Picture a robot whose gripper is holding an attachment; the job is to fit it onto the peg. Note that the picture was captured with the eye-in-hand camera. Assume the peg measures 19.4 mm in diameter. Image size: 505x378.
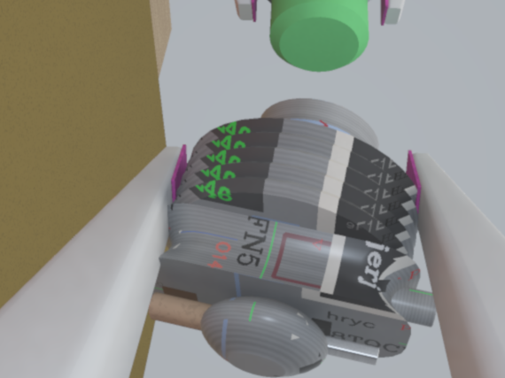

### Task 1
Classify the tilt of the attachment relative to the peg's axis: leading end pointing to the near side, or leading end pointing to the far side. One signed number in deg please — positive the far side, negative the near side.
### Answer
0
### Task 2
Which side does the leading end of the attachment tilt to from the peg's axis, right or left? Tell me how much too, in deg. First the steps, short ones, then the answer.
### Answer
Leading end at (318, 137)
30 mm back along its center line: (281, 272)
If it were straight, that would be at (317, 276)
The difference has a component of 36.2 px left
At about 5.75 px/mm, that's 36.2 / 5.75 = 6.3 mm
Its back end leans asin(6.3 / 30) = 12° that way, so its leading end points right
Answer: right, 12 degrees
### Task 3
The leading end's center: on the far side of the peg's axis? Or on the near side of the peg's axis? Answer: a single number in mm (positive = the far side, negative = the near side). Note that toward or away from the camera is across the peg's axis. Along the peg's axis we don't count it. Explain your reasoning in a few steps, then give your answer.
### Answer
Leading end at (318, 137), peg at (319, 45)
Gap along the axis ≈ 13.8 mm
Pushed straight on, it lands at (318, 83)
Its miss has a component of 37.3 px to the far side
Scale that way ≈ 3.37 px/mm
Offset = 37.3 / 3.37 = 11.1 mm
Answer: 11.1
